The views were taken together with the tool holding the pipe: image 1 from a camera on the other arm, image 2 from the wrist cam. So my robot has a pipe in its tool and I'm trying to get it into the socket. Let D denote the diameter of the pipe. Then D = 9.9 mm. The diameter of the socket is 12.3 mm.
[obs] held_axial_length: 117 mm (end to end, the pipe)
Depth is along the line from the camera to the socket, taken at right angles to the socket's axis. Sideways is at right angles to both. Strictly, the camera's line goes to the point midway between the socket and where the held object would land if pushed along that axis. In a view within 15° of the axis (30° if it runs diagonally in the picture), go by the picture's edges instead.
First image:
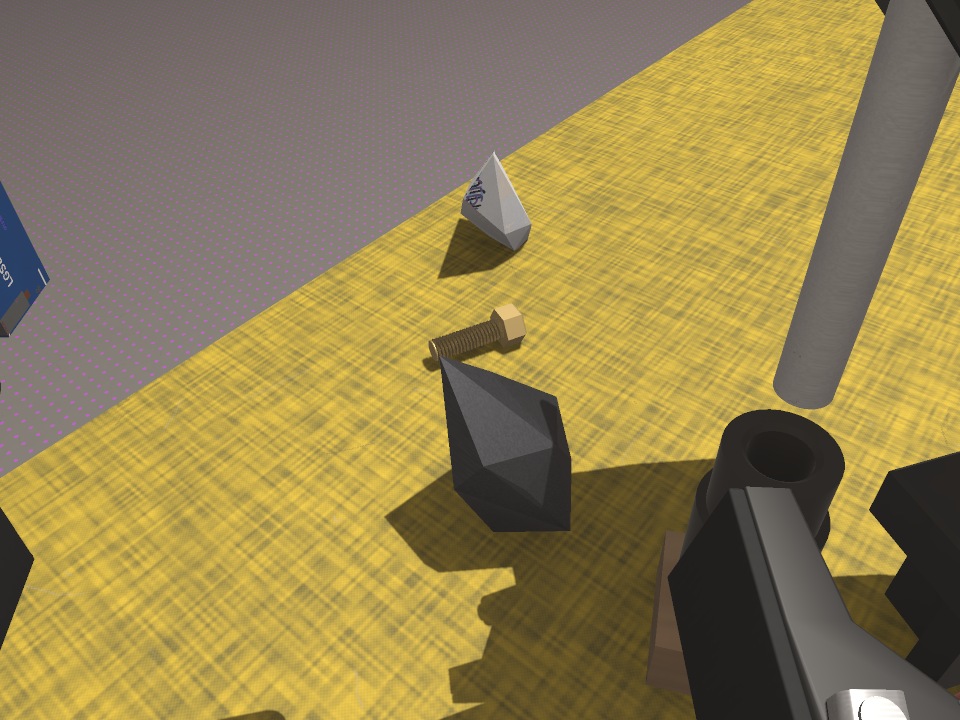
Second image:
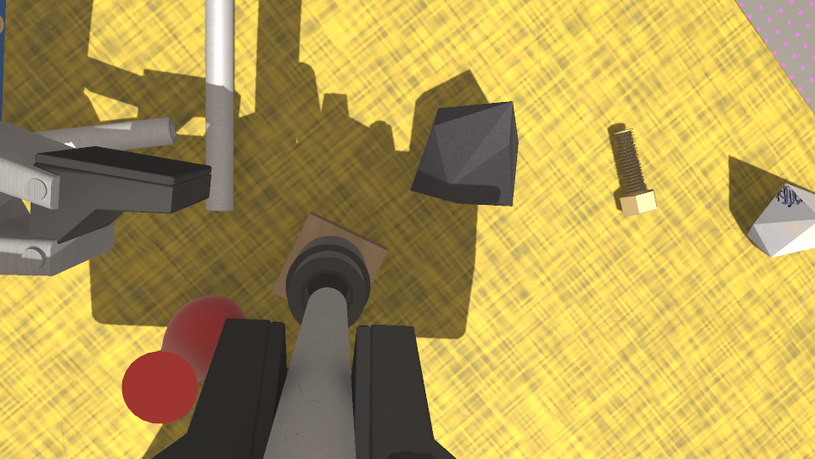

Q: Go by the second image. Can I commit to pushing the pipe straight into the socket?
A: Yes. It's lined up and straight, so push it straight in.
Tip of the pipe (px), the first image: (803, 388)
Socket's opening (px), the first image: (782, 451)
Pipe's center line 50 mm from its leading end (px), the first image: (900, 108)
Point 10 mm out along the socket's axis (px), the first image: (795, 414)
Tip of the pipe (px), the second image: (327, 306)
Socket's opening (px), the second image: (327, 295)
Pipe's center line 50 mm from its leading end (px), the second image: (321, 360)
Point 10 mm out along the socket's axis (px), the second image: (326, 302)
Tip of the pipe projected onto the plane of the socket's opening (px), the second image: (328, 296)
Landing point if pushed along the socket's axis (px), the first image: (781, 450)

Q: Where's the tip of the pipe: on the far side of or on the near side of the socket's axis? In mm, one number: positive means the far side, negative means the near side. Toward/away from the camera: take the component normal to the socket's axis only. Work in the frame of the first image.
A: 0
